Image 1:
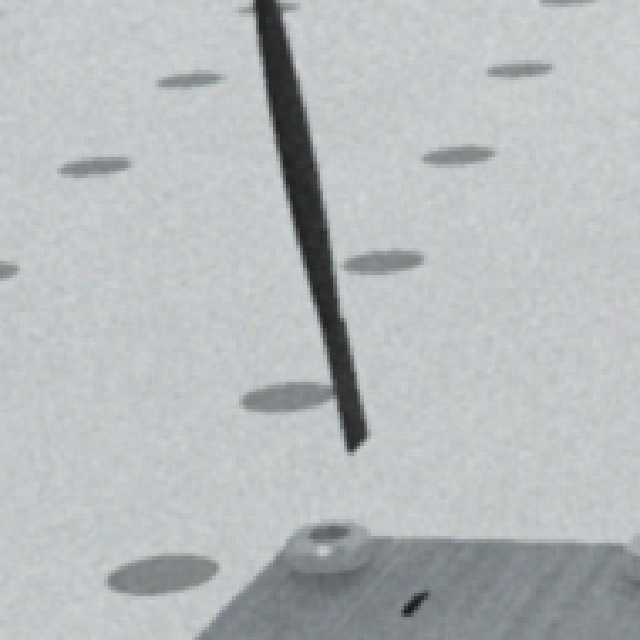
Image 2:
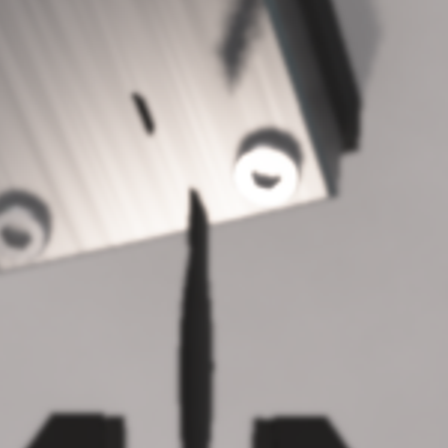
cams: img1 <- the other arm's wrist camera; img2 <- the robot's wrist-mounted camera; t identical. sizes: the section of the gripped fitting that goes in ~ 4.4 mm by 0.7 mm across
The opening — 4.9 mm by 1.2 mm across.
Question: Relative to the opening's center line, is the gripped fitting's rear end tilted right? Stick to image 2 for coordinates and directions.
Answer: Yes
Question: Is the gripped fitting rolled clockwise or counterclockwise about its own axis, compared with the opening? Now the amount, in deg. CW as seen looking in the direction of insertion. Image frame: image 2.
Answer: Counterclockwise, 2°
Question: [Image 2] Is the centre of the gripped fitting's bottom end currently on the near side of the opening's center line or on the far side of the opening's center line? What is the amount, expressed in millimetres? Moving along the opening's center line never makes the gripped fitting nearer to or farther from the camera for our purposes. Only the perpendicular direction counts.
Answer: Far side, 1.3 mm
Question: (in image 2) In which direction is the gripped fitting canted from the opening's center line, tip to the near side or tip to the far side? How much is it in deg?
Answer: Far side, 2°
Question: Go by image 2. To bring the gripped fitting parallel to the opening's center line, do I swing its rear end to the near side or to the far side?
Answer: Far side
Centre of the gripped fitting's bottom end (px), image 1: (356, 446)
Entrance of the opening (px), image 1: (413, 604)
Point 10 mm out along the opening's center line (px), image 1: (401, 479)
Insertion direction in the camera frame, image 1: [0.04, 0.95, 0.30]
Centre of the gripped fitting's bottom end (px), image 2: (200, 204)
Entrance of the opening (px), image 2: (144, 113)
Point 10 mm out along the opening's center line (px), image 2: (126, 164)
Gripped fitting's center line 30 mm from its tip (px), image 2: (195, 420)
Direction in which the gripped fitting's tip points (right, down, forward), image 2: [0.03, -0.57, 0.82]
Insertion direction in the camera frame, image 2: [0.14, -0.58, 0.80]
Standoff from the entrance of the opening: 10.6 mm
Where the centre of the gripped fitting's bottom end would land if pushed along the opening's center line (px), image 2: (214, 147)
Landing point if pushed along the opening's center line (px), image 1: (369, 575)
